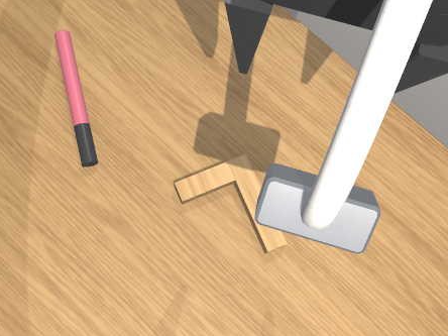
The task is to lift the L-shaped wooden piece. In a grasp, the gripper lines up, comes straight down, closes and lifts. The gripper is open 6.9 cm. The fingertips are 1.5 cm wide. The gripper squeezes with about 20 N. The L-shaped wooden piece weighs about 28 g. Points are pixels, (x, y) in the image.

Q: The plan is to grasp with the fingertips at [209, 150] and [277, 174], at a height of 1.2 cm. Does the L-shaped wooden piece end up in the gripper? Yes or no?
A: No
